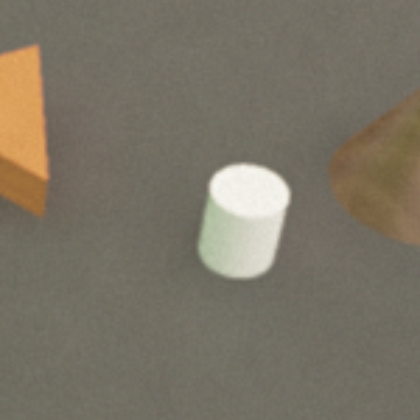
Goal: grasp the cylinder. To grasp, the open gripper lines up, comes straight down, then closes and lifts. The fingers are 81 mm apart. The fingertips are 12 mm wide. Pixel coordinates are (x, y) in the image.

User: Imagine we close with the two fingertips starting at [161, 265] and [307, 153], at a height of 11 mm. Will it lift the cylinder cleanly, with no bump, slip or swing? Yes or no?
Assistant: Yes
